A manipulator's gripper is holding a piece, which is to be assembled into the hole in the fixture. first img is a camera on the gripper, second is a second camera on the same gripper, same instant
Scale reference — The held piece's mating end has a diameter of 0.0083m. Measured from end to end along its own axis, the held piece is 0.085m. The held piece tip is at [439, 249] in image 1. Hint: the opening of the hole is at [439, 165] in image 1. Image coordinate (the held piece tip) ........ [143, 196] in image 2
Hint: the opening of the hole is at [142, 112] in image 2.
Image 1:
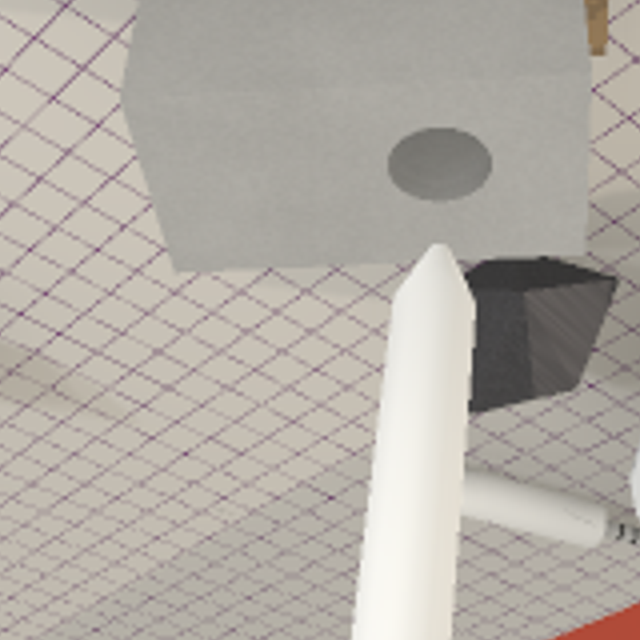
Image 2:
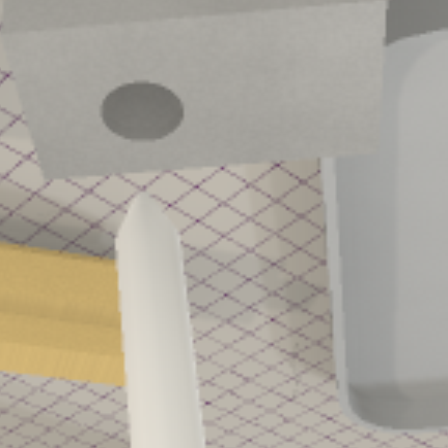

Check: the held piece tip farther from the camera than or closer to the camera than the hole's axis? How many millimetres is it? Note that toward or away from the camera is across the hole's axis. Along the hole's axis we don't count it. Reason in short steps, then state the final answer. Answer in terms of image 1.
Image 1: leading end at [439, 249], hole at [439, 165]
Image 2: leading end at [143, 196], hole at [142, 112]
Let g be the gap along the axis, d the offset away from image 1's camera, and s the offset to the right in image 1
s ≈ -0.1 mm
In image 1 it looks 8.7 mm out along the axis: 0.71 g + 0.7 d = 8.7
In image 2 it looks 11.1 mm out along the axis: 0.7 g - 0.71 d + 0.06 s = 11.1
Solving: g = 14.0 mm, d = -1.8 mm
Final answer: Closer, 1.8 mm
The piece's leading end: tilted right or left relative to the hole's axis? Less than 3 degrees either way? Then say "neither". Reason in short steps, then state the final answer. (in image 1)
Leading end at [439, 249]
30 mm back along its center line: [415, 497]
If it were straight, that would be at [441, 500]
The difference has a component of 26.5 px left
At about 11.08 px/mm, that's 26.5 / 11.08 = 2.4 mm
Its tail end leans asin(2.4 / 30) = 5° that way, so its leading end points right
Final answer: Right
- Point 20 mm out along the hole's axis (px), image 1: [440, 306]
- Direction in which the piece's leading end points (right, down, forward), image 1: [0.10, -0.78, 0.62]
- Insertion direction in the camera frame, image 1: [0.02, -0.78, 0.62]
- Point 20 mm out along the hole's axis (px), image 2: [141, 222]
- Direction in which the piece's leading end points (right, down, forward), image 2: [-0.10, -0.79, 0.61]
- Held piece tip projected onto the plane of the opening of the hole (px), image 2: [143, 121]
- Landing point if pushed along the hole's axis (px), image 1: [439, 153]
